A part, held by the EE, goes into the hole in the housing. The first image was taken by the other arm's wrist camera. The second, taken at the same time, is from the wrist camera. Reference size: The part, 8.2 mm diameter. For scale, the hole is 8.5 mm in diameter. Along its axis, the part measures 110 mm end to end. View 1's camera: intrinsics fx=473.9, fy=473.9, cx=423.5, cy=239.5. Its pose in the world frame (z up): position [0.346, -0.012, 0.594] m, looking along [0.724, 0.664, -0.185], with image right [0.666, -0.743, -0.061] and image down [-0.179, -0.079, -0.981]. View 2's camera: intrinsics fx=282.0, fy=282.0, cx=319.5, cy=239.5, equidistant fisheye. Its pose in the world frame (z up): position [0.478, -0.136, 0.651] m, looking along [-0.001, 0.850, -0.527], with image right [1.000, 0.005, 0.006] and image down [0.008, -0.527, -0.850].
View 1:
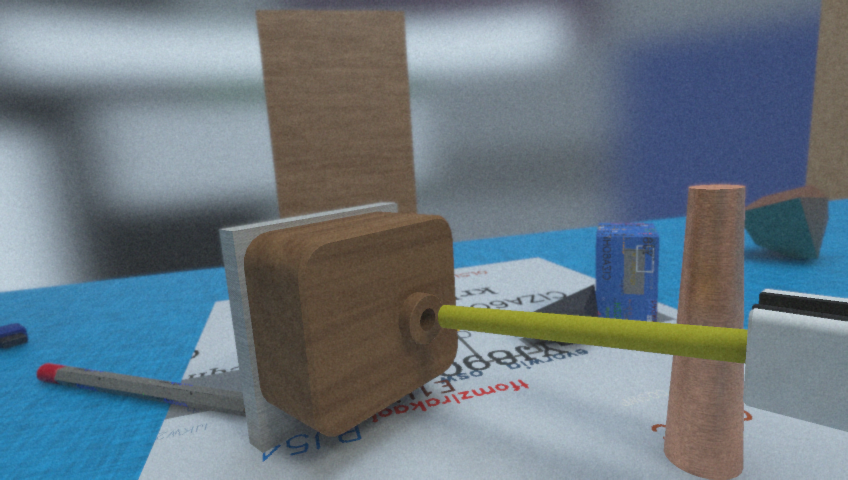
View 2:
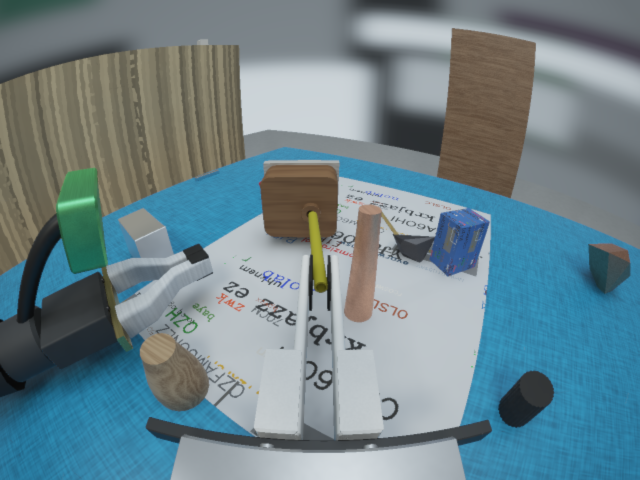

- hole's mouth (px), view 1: (427, 319)
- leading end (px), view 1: (444, 316)
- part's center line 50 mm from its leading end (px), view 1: (581, 330)
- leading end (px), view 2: (312, 215)
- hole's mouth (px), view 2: (310, 214)
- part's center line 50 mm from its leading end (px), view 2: (315, 240)
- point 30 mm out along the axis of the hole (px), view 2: (309, 230)
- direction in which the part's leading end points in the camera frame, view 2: [-0.07, -0.45, 0.89]
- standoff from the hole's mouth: 6.5 mm
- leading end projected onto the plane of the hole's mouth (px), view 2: (312, 212)
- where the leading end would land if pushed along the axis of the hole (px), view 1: (431, 313)
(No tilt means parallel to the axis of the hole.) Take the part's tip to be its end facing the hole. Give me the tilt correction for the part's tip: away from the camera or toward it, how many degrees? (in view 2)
Toward the camera, 5.3°
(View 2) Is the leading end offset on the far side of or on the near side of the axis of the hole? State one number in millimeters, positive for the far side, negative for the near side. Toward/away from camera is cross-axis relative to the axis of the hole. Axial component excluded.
-2.1
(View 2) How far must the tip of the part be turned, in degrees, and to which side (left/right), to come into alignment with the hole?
3.7 degrees, right
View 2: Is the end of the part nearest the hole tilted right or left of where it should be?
left
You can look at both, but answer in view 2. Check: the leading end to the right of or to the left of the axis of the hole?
right
